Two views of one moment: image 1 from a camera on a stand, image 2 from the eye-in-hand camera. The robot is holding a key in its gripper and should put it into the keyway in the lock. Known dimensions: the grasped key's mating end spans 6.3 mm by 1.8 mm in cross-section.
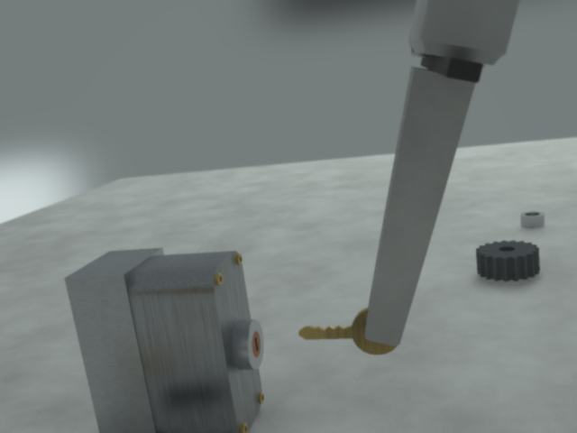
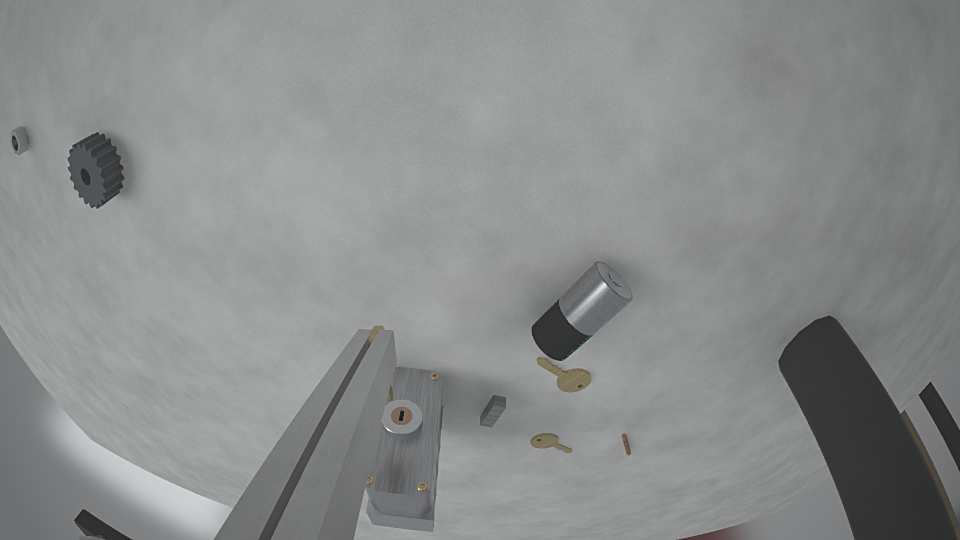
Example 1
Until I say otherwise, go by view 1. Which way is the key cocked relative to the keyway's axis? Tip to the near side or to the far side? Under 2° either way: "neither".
near side
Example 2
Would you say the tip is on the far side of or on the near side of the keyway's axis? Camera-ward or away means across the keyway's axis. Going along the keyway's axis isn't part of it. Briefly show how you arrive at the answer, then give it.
View 1: tip at (299, 332), keyway at (256, 344)
View 2: tip at (391, 399), keyway at (401, 415)
Let g be the gap along the axis, d the offset away from view 1's camera, and s the offset downward in view 1
s ≈ -4.9 mm
In view 1 it looks 20.1 mm out along the axis: 0.95 g + 0.32 d = 20.1
In view 2 it looks -4.6 mm across the axis (right is positive): -0.79 d + 0.61 s = -4.6
Solving: g = 20.5 mm, d = 2.0 mm
Answer: far side
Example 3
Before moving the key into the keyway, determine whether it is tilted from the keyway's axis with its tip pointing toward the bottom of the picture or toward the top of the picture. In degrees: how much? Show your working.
Tip at (299, 332)
20 mm back along its center line: (341, 331)
If it were straight, that would be at (341, 331)
The difference has a component of 0.1 px toward the top of the picture
At about 2.2 px/mm, that's 0.1 / 2.2 = 0.0 mm
Its rear end leans asin(0.0 / 20) = 0° that way
Answer: 0°
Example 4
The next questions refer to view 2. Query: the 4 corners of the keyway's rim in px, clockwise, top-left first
(400, 410), (404, 411), (402, 421), (398, 420)
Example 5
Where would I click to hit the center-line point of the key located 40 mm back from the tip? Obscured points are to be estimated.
(376, 344)
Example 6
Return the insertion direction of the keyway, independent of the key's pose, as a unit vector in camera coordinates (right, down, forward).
[-0.10, 0.80, 0.58]
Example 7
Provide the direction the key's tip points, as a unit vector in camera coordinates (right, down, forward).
[0.00, 0.84, 0.55]
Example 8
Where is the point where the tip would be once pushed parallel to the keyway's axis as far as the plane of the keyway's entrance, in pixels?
(393, 420)
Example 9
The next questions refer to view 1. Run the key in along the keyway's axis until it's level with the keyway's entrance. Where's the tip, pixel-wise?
(257, 333)
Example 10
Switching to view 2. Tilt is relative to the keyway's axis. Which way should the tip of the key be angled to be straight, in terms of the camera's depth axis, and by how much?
Away from the camera, 4°
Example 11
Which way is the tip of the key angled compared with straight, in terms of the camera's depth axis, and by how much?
Toward the camera, 4°
